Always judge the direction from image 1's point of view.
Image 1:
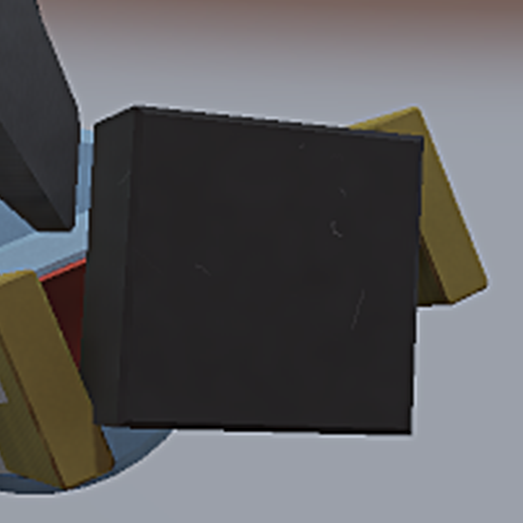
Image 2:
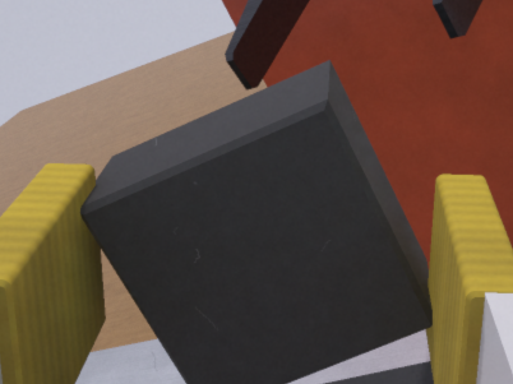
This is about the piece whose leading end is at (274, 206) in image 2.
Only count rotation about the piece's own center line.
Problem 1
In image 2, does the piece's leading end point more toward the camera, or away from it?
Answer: away

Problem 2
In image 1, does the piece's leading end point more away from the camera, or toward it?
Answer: toward

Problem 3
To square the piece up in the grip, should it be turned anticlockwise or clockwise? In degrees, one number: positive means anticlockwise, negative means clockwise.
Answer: +27

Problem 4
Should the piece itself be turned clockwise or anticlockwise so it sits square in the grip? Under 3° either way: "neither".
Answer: anticlockwise
